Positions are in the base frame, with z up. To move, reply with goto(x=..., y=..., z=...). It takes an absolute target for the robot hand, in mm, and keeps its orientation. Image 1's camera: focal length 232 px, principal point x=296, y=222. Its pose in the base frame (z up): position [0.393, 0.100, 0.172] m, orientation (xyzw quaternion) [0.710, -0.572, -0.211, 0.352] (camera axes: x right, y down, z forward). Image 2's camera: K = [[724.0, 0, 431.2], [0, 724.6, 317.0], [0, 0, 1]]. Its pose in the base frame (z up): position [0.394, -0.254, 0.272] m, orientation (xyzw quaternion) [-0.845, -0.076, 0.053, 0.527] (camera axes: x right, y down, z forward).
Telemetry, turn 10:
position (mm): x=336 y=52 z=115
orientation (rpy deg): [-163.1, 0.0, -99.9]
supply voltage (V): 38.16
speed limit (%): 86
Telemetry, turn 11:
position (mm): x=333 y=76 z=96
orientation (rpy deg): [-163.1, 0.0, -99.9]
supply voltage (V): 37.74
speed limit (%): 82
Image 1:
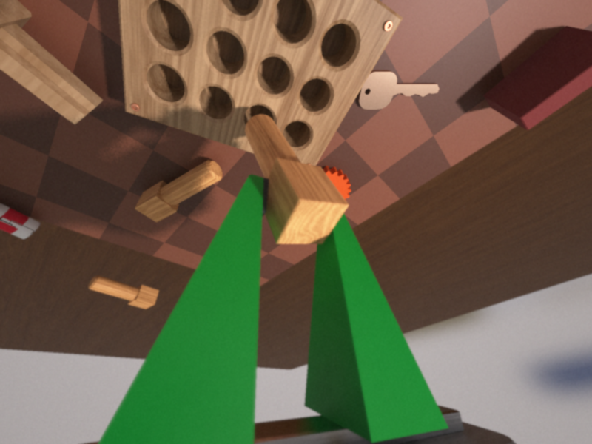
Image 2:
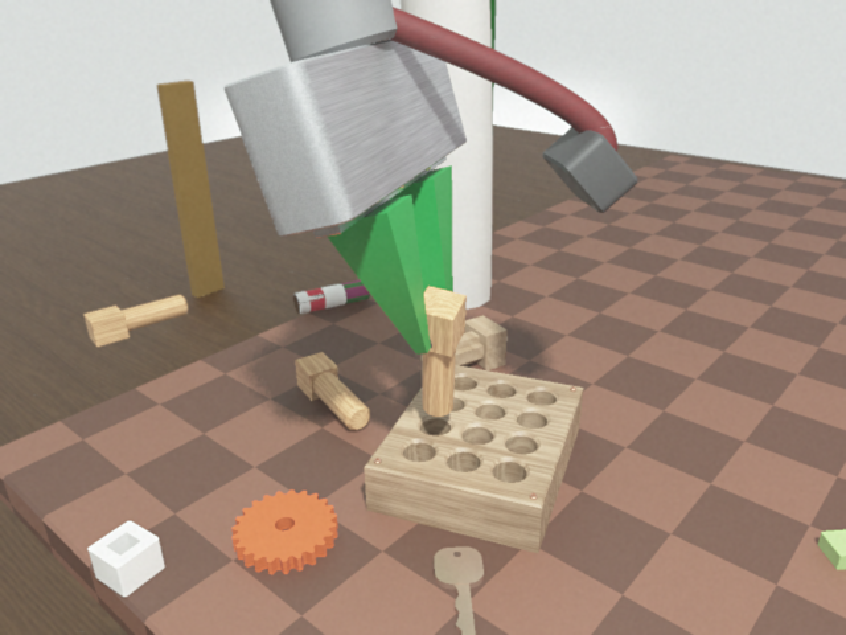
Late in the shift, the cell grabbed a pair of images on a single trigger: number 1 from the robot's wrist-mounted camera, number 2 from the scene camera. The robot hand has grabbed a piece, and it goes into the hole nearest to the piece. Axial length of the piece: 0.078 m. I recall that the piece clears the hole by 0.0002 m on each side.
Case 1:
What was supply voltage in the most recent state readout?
37.74 V
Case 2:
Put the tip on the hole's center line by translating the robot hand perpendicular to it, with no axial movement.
goto(x=331, y=76, z=96)
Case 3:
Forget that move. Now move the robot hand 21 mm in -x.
goto(x=312, y=76, z=96)
